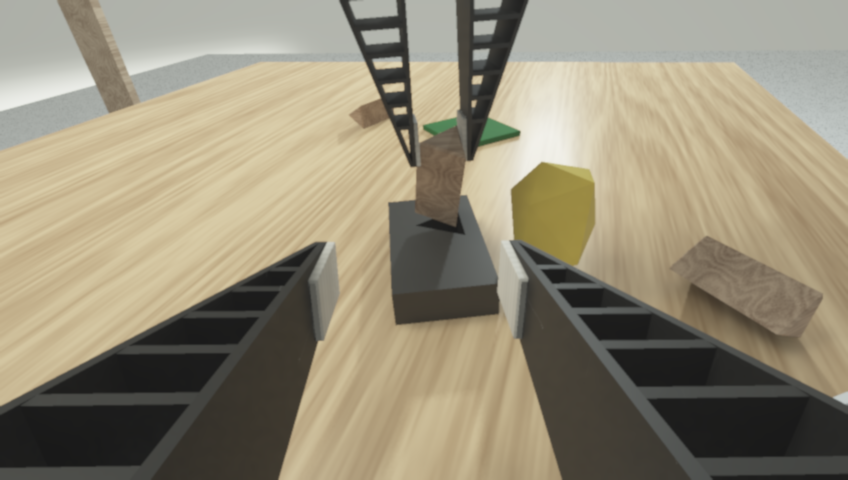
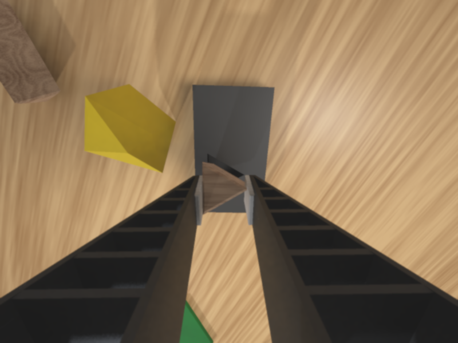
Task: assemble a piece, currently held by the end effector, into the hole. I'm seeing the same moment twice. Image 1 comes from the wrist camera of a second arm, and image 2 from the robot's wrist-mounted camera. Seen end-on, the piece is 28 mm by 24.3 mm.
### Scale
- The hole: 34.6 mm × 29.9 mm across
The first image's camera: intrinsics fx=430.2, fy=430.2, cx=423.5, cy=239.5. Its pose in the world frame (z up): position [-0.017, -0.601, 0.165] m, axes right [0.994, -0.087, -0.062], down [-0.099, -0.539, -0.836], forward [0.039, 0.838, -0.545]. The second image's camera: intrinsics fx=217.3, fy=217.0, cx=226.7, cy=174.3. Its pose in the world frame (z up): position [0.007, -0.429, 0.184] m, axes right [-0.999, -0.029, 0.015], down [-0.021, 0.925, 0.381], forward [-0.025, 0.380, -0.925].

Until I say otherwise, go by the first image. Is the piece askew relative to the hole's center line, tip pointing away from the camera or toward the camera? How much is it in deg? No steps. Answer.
Away, 20°
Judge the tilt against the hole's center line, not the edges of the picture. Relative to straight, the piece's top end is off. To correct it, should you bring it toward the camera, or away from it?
away
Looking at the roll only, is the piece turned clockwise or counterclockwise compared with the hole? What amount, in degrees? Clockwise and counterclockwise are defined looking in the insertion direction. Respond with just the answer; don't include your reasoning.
Counterclockwise, 2°
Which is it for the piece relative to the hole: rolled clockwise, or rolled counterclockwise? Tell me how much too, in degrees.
Counterclockwise, 2°
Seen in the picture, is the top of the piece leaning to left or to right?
right
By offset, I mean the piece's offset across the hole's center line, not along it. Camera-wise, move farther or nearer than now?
Nearer
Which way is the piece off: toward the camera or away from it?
Away from the camera, 3.3 mm.
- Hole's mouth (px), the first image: [445, 222]
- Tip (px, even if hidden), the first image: [439, 211]
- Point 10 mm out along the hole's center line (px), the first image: [445, 209]
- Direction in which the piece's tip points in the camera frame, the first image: [-0.04, 0.60, 0.80]
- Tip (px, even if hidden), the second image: [223, 181]
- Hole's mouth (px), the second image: [219, 174]
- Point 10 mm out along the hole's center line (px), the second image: [219, 179]
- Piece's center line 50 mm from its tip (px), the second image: [218, 187]
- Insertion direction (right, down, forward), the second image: [-0.01, -0.38, 0.92]
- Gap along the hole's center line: 6.3 mm
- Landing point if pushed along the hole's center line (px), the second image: [223, 178]
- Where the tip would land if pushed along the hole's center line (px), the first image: [440, 220]
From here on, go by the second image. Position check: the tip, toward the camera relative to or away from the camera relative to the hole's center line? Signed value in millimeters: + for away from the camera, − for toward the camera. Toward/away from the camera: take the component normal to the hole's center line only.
3.7
